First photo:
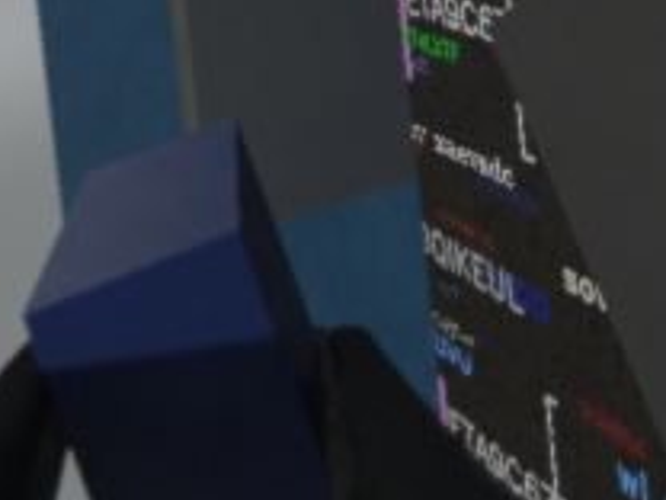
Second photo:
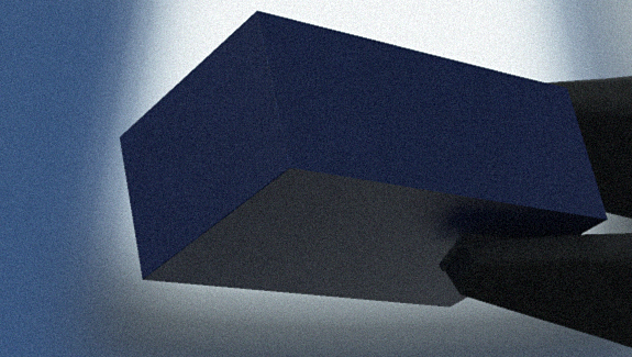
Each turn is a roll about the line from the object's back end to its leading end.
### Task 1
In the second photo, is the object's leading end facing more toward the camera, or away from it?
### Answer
Toward

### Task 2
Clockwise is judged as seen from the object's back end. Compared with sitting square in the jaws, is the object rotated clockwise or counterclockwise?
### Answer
Counterclockwise

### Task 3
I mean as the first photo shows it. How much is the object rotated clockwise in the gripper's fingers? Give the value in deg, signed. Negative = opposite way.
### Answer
-20

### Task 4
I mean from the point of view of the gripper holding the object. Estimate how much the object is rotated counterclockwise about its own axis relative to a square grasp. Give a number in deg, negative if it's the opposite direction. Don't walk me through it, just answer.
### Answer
+20

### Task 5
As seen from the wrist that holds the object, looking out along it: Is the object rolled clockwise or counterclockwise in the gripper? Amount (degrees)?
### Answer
Counterclockwise, 20°
